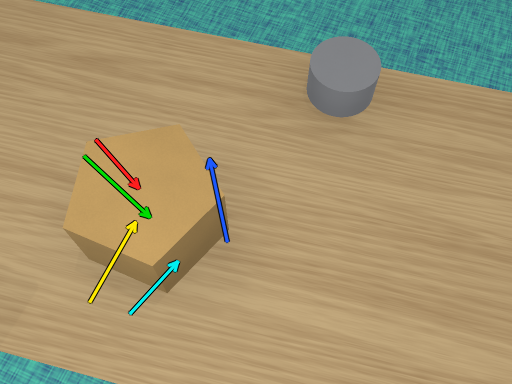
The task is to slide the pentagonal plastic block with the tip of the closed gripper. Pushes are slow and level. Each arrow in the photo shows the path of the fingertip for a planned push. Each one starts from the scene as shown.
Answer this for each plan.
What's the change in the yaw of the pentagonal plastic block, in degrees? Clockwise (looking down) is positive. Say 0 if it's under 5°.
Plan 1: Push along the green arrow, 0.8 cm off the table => 0
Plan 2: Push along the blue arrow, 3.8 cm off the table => -36
